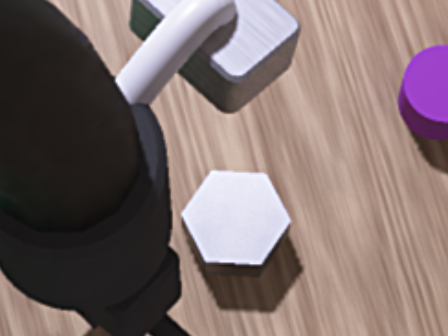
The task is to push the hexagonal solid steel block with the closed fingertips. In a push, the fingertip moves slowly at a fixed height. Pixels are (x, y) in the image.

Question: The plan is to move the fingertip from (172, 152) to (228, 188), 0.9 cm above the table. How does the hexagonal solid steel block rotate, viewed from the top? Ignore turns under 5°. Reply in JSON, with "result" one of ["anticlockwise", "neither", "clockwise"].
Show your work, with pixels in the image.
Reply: In the image, it goes mostly right.
The center of mass is at (235, 224).
The push's line passes above the center of mass.
Pushing right, above the center of mass, turns it clockwise.
Answer: {"result": "clockwise"}
